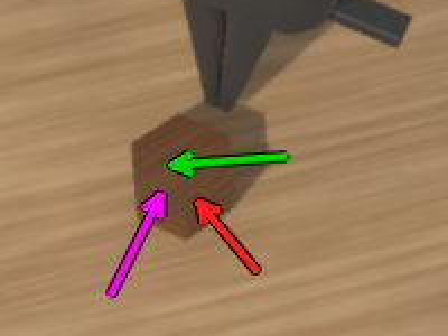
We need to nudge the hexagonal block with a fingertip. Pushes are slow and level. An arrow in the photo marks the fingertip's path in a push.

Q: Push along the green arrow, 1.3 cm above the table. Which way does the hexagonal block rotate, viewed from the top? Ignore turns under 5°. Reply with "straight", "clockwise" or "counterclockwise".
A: counterclockwise
